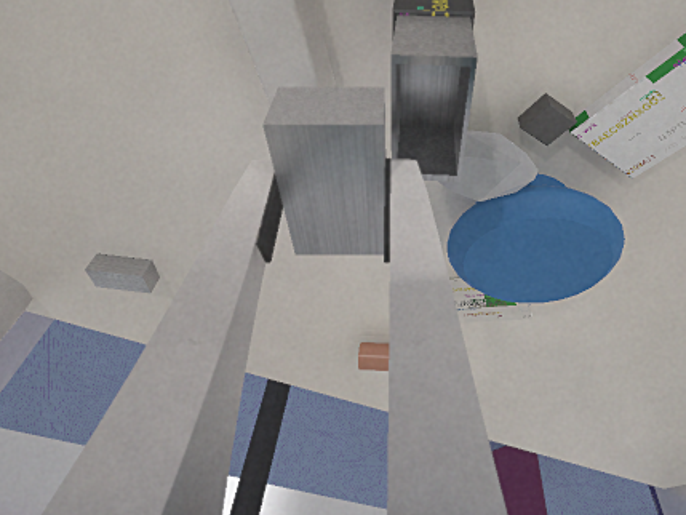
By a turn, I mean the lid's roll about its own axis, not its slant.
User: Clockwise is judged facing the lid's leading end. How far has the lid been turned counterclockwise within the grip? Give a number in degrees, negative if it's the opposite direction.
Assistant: 0
